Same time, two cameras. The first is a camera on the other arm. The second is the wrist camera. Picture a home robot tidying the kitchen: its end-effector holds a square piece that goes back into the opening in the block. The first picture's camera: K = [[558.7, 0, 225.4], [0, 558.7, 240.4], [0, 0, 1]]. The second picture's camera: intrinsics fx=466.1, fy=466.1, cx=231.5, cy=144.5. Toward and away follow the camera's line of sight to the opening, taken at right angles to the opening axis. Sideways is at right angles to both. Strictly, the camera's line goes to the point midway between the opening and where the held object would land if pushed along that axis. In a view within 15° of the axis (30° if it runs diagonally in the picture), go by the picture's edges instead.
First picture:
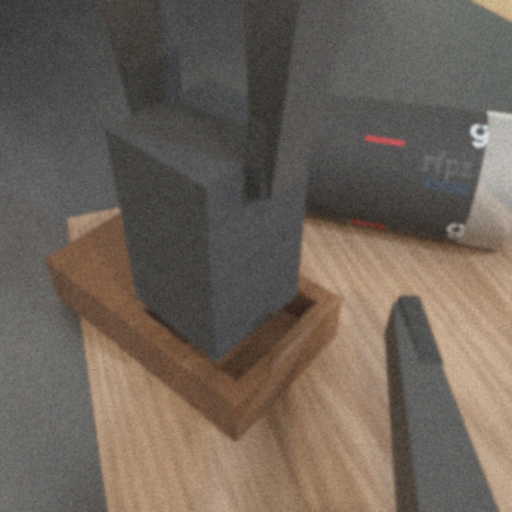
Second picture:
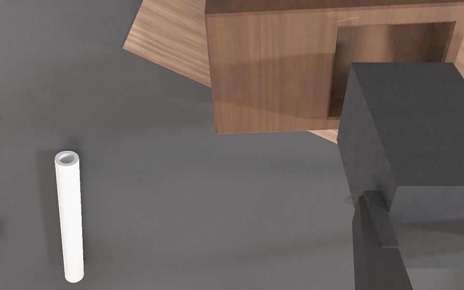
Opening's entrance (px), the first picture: (230, 305)
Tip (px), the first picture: (216, 296)
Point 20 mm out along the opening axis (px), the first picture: (229, 266)
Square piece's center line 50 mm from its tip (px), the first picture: (210, 177)
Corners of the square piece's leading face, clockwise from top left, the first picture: (136, 298), (217, 242), (297, 295), (216, 363)
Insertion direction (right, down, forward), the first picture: [0.02, 0.75, 0.67]
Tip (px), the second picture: (390, 103)
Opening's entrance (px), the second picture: (386, 74)
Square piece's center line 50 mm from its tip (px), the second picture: (429, 190)
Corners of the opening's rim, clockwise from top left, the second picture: (338, 28), (453, 23), (427, 114), (328, 118)
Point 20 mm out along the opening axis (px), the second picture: (398, 101)
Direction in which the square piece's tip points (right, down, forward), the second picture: [0.00, -0.65, 0.76]
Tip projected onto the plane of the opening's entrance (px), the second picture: (384, 88)
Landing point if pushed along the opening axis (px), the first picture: (218, 317)
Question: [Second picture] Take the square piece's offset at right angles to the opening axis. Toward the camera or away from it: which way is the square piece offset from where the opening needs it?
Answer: Away
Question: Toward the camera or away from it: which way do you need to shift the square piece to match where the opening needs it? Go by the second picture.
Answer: Toward
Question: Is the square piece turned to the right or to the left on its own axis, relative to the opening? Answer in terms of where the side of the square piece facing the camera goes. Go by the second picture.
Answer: Right
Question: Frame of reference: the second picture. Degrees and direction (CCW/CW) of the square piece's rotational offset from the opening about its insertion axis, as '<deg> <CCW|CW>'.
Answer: 3 CW
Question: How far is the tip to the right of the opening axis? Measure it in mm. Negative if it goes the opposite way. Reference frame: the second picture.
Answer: -3.1
